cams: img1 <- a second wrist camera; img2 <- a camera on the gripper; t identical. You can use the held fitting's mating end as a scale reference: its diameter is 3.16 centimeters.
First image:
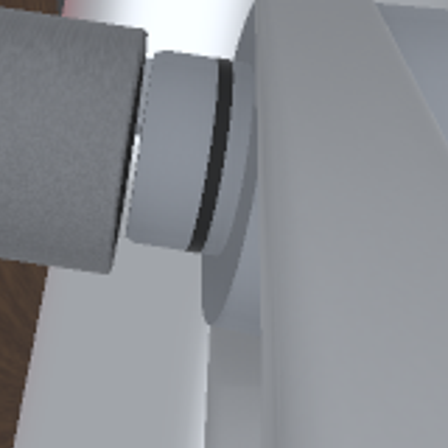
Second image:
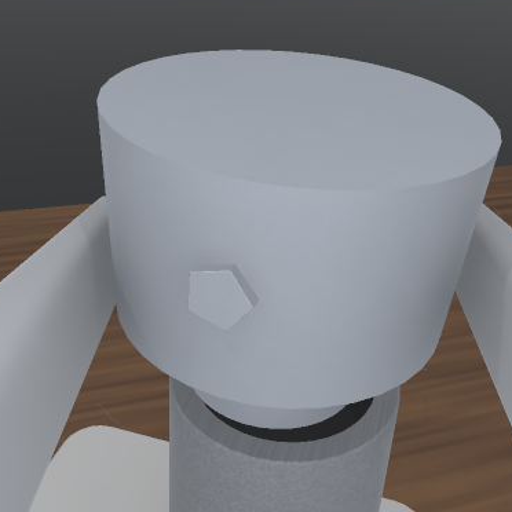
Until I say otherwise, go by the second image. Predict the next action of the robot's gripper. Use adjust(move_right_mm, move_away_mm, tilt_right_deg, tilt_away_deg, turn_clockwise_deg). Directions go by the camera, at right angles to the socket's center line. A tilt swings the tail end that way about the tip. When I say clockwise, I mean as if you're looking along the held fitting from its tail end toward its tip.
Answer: adjust(2.3, 0.1, -1, -1, 0)
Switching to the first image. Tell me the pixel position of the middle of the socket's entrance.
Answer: (129, 152)
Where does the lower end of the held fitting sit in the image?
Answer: (139, 145)
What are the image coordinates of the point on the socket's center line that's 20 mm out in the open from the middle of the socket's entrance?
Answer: (249, 171)
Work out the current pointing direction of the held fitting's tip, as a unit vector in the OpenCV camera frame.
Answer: [-0.99, -0.16, -0.01]
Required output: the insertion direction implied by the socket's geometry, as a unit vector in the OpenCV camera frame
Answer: [-0.99, -0.15, 0.01]
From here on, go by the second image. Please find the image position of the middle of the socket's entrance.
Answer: (285, 373)
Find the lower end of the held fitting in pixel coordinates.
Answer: (272, 366)
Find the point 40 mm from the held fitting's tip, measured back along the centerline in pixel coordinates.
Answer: (294, 158)
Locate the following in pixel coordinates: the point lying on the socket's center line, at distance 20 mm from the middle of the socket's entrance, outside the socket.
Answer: (294, 279)
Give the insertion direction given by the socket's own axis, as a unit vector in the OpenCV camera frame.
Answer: [-0.07, 0.90, 0.44]
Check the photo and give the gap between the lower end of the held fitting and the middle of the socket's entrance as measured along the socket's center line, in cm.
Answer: 0.2 cm
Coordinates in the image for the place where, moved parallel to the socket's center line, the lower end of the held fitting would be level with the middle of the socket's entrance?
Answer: (272, 372)
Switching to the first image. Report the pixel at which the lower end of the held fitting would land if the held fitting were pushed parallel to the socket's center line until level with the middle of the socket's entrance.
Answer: (130, 143)
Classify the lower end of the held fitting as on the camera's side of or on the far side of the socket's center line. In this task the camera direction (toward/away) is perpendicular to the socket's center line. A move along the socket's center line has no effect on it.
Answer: camera's side
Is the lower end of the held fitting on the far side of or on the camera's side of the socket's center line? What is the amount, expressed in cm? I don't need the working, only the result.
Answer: camera's side, 0.2 cm
